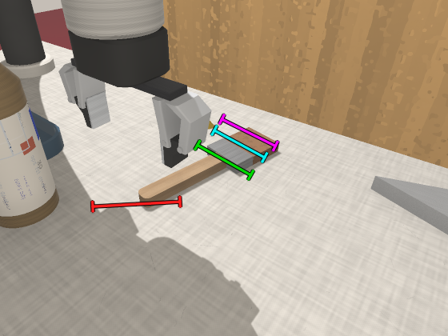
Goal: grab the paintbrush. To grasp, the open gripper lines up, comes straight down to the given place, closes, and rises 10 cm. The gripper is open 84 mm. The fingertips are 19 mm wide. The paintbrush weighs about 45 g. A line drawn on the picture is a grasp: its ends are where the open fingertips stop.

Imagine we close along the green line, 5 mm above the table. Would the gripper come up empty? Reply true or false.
false
